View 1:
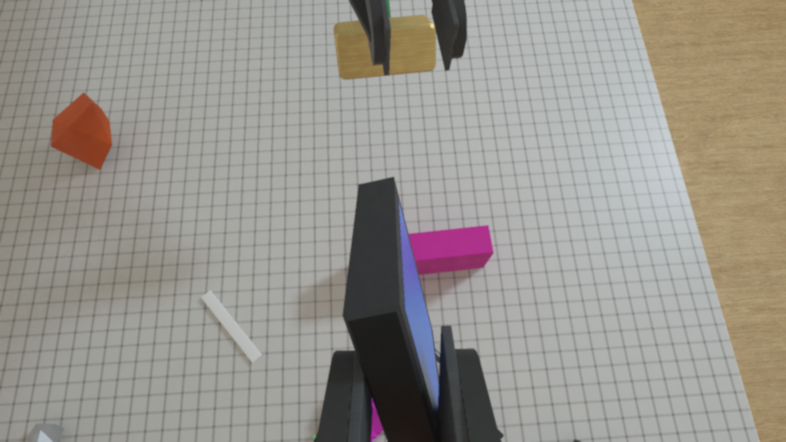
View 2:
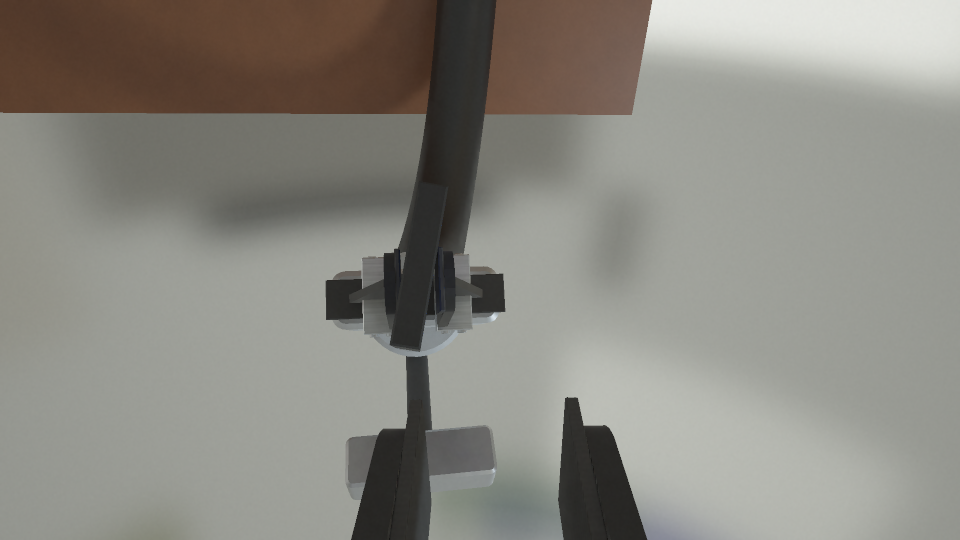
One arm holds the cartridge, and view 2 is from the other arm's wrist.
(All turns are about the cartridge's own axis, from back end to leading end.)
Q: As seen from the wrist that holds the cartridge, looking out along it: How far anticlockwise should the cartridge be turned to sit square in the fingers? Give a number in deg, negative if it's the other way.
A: -12.0

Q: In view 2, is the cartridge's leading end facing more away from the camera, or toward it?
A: toward

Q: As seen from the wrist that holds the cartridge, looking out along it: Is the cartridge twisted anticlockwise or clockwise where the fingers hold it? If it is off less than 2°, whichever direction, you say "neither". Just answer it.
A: anticlockwise
